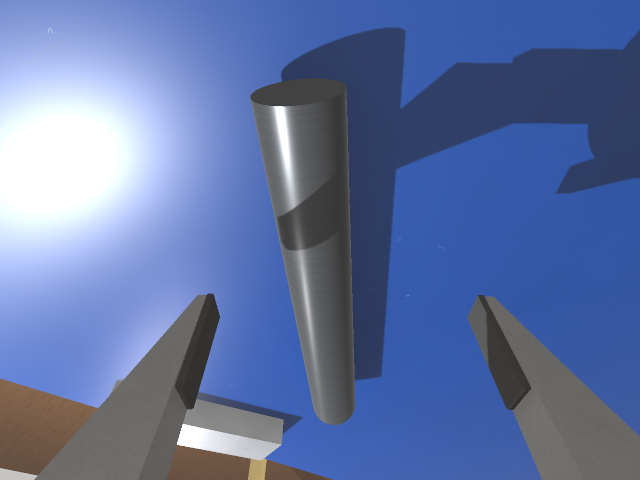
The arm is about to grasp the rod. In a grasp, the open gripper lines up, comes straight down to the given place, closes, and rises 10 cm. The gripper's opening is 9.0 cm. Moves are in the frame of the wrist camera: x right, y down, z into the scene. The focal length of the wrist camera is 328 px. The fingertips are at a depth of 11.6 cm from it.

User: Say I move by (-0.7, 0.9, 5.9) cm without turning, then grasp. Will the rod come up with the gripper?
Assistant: Yes.

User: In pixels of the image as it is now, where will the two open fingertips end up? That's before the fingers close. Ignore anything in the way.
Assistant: (238, 299) and (406, 300)
